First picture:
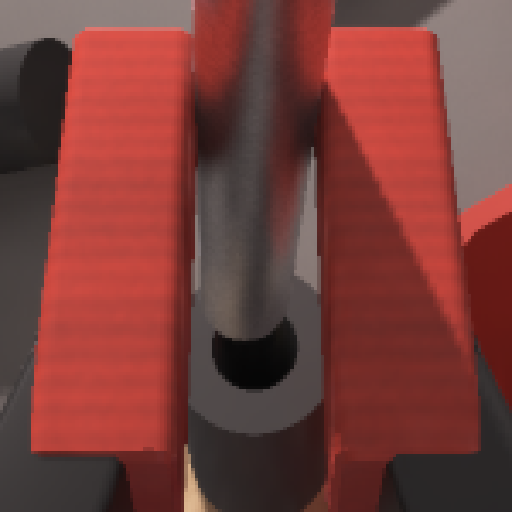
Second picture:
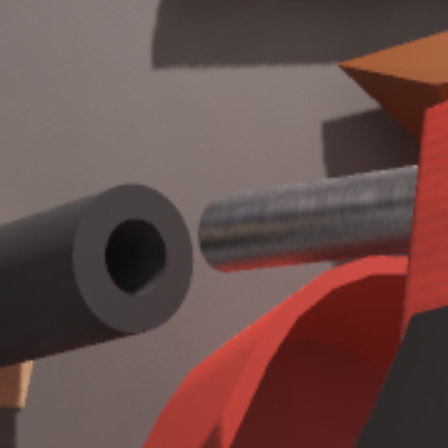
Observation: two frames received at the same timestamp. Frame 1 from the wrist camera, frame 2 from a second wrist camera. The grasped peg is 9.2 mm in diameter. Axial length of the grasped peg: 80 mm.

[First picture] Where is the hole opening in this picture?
[254, 346]
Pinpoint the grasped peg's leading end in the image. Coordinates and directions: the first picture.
[245, 293]
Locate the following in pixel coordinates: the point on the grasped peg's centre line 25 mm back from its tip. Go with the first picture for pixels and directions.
[250, 204]
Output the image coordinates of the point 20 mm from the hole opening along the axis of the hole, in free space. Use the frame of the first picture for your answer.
[249, 269]
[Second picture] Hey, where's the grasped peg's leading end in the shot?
[227, 233]
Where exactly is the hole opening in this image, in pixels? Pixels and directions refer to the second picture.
[137, 256]
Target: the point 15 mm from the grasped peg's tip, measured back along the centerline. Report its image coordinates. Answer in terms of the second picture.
[325, 220]
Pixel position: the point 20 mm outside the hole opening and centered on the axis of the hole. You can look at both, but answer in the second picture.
[255, 221]
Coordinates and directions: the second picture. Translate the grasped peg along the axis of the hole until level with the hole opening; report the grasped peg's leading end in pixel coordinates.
[131, 261]
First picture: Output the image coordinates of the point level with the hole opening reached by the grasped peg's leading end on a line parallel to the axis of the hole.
[249, 354]
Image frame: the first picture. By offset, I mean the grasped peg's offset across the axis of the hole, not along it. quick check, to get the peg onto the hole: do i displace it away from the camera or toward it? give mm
away from the camera, 0.9 mm
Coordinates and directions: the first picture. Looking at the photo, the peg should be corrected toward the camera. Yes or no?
No
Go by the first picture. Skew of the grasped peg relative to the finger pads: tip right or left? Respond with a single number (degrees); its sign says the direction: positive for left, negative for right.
1
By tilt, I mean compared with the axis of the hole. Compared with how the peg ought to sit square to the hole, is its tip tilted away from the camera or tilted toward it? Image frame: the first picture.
Away from the camera
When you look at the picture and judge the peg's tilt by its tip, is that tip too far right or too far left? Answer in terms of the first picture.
The tip is too far left.
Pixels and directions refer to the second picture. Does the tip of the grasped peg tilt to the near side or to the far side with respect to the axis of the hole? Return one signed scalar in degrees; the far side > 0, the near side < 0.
2
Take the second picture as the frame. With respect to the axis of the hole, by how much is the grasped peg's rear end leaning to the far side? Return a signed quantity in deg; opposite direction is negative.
-2
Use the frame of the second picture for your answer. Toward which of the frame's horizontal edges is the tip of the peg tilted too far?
Toward the top edge
